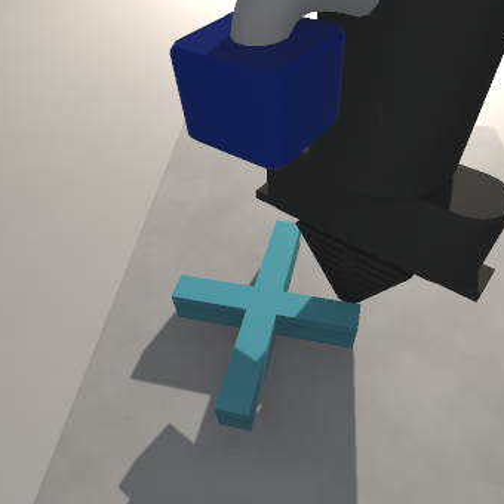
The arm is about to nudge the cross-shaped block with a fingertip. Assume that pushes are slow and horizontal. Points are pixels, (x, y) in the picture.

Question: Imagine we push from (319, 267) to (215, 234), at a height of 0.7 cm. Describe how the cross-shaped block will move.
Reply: It slides, and turns counterclockwise by about 40° (seen from above).
